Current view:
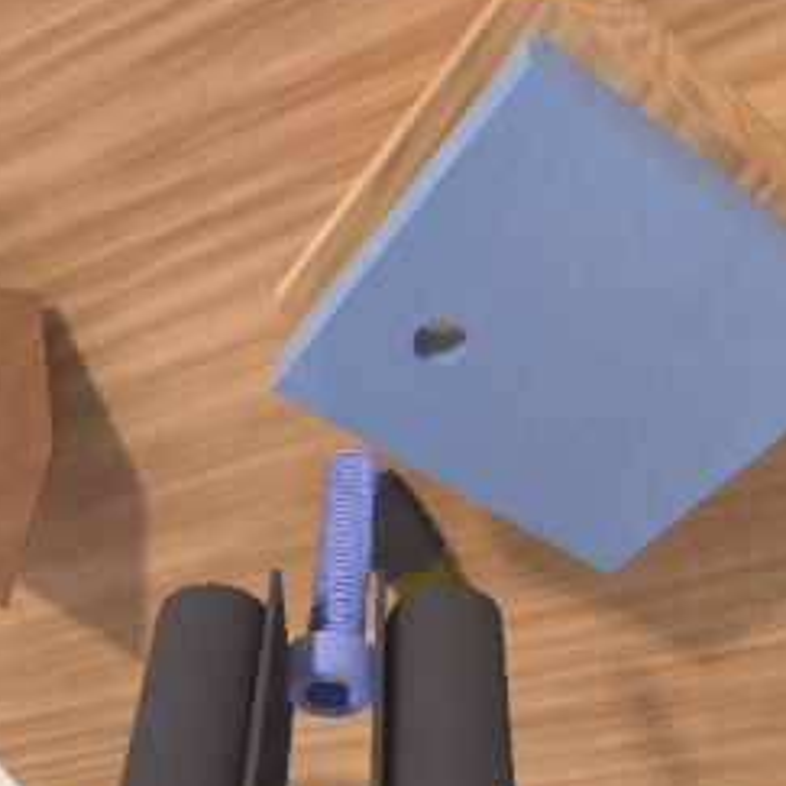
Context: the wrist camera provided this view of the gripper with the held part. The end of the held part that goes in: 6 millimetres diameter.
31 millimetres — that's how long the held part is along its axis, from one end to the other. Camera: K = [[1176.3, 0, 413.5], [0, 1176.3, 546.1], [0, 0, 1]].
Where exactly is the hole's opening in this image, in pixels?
[440, 344]

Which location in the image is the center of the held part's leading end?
[353, 466]

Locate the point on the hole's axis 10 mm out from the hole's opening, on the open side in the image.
[440, 395]

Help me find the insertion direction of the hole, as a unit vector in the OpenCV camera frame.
[0.01, -0.71, 0.70]

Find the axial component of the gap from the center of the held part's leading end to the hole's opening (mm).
18

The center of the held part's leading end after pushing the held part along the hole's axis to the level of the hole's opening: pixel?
[360, 369]

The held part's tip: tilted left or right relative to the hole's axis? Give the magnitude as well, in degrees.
1.4° right

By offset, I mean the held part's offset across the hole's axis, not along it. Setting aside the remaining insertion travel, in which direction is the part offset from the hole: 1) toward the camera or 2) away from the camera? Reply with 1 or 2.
2

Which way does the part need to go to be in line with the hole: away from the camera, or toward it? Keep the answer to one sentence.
It needs to go toward the camera.

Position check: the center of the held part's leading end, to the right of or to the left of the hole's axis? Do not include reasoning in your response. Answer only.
Left

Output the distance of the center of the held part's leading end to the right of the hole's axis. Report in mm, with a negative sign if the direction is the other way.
-10

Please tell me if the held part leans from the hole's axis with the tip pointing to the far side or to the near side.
Near side
